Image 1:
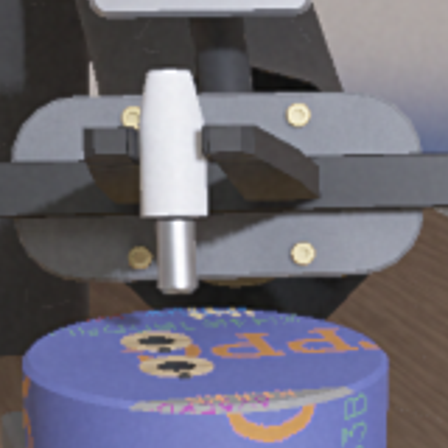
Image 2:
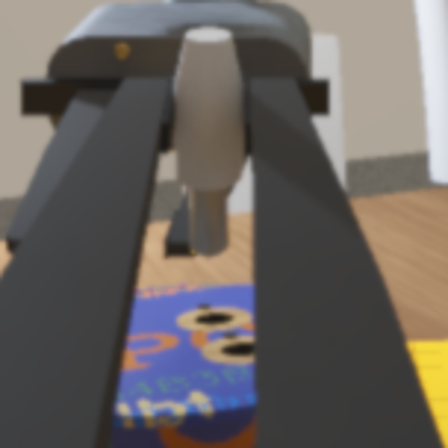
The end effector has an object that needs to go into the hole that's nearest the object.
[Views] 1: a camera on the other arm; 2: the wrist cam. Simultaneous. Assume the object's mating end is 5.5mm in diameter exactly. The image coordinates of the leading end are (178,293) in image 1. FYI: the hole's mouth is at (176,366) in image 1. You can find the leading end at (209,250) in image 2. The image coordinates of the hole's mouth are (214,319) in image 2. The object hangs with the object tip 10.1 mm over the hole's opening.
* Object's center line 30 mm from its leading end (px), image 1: (169,80)
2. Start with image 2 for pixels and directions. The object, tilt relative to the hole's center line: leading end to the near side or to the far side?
Far side
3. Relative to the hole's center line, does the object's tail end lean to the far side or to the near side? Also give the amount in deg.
Near side, 13°
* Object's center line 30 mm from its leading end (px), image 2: (208,42)
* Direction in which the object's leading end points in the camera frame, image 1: [0.03, 1.00, 0.09]
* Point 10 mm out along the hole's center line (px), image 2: (211,246)
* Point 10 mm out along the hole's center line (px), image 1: (175,298)
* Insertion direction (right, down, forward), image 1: [-0.04, 0.95, 0.32]
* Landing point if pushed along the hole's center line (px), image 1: (178,361)
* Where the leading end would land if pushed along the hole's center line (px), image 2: (212,325)
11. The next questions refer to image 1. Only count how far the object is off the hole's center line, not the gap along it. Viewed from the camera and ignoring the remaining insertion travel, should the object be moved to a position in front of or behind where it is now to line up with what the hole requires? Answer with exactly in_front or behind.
in_front
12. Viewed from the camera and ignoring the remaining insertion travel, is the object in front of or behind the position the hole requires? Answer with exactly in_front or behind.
behind
